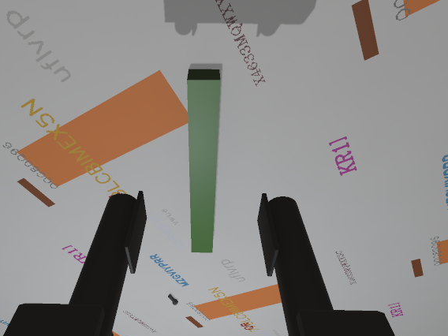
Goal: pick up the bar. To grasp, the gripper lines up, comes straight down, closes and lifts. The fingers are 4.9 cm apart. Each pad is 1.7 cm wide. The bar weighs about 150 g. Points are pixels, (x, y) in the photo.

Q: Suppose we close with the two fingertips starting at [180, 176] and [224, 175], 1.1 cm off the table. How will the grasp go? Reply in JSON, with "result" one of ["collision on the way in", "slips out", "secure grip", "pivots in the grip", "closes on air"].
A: {"result": "secure grip"}
